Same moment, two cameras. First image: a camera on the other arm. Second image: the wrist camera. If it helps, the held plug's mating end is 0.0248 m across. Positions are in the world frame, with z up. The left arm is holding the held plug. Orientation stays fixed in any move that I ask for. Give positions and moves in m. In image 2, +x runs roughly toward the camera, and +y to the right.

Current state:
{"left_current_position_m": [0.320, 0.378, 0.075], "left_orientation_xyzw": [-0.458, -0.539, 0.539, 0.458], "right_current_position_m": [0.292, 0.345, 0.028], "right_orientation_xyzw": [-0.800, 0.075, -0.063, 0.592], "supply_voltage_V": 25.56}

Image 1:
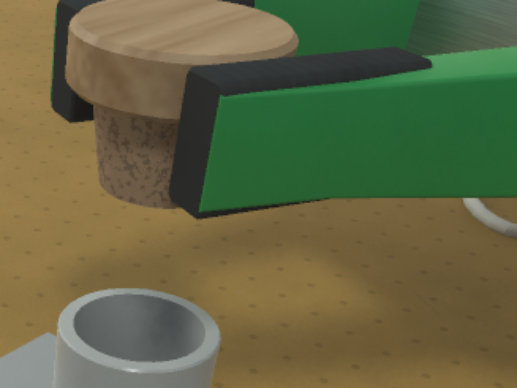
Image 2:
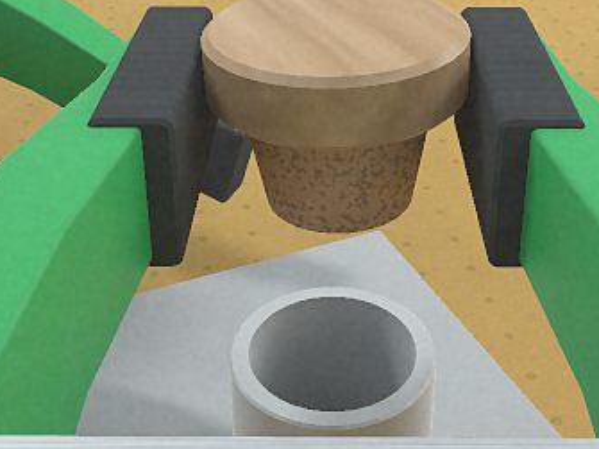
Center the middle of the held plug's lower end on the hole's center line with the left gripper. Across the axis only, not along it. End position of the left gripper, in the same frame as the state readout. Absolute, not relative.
[0.320, 0.377, 0.075]
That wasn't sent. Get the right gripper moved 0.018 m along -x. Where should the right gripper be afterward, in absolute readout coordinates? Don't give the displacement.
[0.274, 0.345, 0.028]
